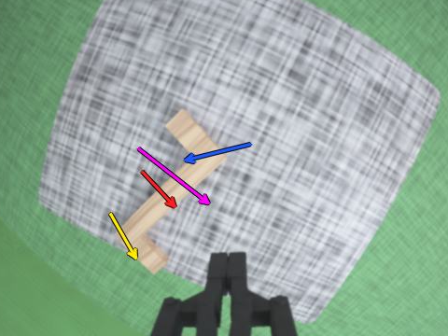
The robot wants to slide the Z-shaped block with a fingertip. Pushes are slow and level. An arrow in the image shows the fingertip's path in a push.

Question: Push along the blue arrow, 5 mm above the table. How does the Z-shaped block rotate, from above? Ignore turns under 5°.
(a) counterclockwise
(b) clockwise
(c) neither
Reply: a

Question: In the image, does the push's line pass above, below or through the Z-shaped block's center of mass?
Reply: Above it
